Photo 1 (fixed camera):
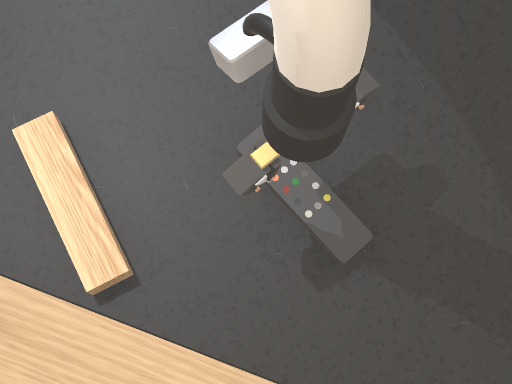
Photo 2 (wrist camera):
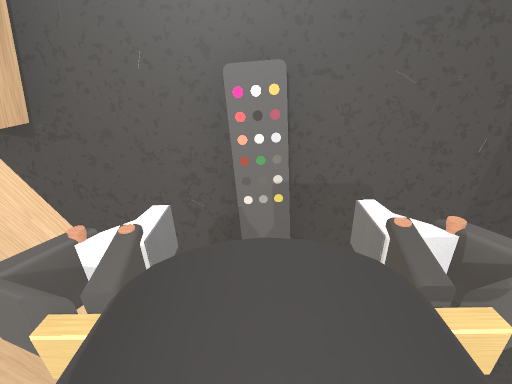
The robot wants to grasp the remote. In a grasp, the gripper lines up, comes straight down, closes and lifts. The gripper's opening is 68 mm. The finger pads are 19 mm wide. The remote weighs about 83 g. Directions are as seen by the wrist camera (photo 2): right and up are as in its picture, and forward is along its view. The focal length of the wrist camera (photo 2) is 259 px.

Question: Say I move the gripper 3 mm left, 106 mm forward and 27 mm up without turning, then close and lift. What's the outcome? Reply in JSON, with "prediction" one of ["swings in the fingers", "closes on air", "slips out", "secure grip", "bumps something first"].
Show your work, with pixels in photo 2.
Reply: Open fingertips: (212, 175) and (298, 172)
Their height above the table: 8 mm
Way in: clear.
The fingers overlap it by 8 mm from their tips.
Width at the pads: 40 mm
Once gripped, the pads press on it head-on.
Weight: about 83 g
Center of mass: (261, 171), 2 mm horizontally from the middle of where it's gripped
The pads can hold that.
Answer: {"prediction": "secure grip"}

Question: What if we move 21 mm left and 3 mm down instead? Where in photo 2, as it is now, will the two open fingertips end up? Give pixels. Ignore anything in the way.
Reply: (119, 234) and (297, 230)

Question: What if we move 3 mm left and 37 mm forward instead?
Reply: (191, 217) and (321, 213)

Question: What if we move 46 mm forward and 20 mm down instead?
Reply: (200, 252) and (321, 249)

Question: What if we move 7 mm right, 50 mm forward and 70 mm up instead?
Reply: (213, 94) and (331, 90)

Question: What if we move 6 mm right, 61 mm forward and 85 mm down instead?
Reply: (214, 349) and (324, 348)

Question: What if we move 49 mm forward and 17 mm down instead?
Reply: (201, 244) and (320, 241)

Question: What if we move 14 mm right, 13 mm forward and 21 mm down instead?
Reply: (215, 270) and (373, 266)

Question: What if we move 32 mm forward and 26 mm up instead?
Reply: (194, 167) and (329, 163)
